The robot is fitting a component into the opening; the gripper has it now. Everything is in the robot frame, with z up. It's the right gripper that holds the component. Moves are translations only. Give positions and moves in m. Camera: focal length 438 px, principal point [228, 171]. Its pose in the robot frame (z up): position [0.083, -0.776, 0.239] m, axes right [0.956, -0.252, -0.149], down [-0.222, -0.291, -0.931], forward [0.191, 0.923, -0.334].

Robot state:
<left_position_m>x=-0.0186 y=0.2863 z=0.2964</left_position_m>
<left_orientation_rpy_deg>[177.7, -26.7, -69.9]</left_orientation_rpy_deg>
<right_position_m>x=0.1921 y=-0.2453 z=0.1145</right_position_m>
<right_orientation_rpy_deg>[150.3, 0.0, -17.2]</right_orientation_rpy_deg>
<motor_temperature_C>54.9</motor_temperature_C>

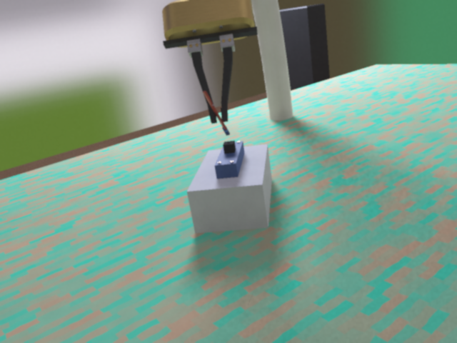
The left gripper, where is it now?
x=-0.0186 y=0.2863 z=0.2964
